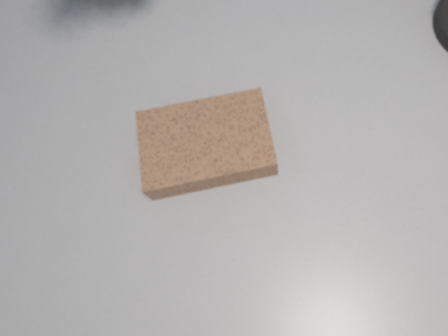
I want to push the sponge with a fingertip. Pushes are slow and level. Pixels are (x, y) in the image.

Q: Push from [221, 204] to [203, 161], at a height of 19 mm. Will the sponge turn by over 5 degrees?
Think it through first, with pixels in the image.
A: In the image, it goes mostly up.
The center of mass is at [207, 143].
The push's line passes left of the center of mass.
Pushing up, left of the center of mass, turns it clockwise.
Answer: Yes.
